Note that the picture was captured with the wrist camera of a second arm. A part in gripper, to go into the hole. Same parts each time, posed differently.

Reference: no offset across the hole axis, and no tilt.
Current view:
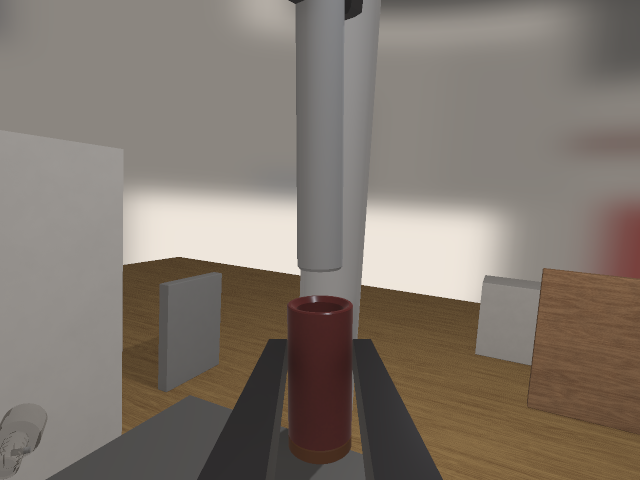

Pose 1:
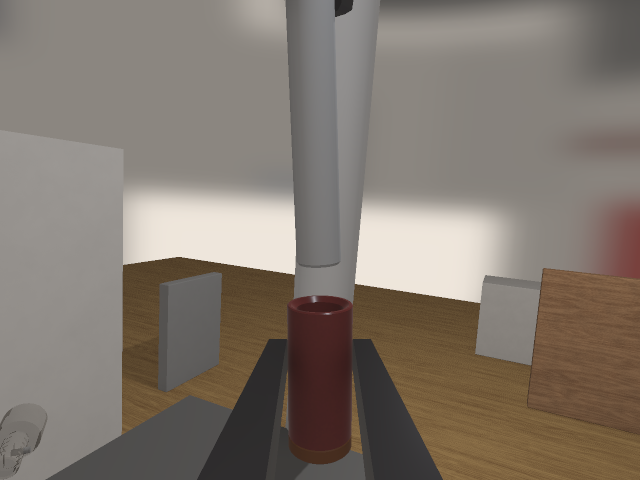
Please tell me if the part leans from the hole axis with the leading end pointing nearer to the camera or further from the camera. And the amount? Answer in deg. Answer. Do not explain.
2° further
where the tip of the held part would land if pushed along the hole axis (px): (318, 301)

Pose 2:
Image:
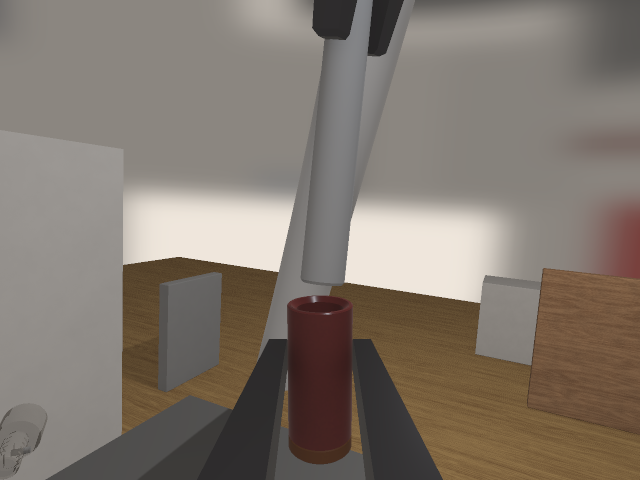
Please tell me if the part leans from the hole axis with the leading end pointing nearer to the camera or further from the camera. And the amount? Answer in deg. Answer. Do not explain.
7° nearer
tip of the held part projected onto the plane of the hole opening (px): (322, 301)

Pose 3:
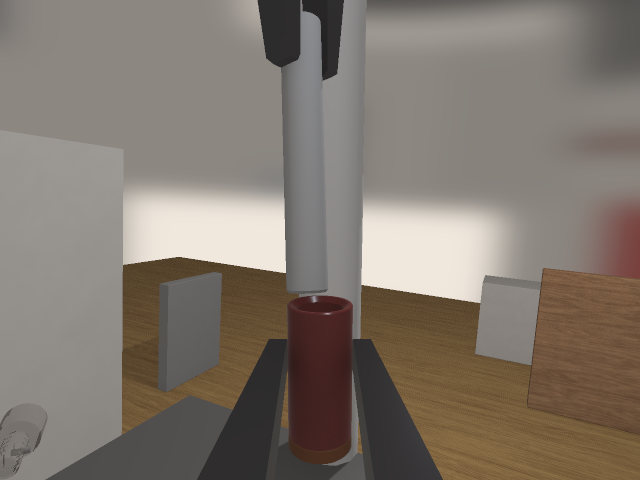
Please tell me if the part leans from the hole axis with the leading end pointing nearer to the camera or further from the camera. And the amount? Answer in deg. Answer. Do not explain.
9° nearer
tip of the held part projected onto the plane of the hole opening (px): (307, 295)

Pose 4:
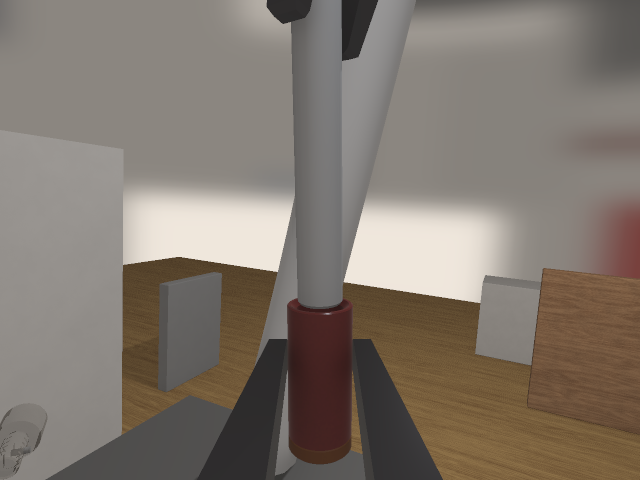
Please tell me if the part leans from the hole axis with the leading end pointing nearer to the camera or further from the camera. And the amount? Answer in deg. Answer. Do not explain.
3° further
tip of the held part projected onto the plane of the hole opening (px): (320, 303)
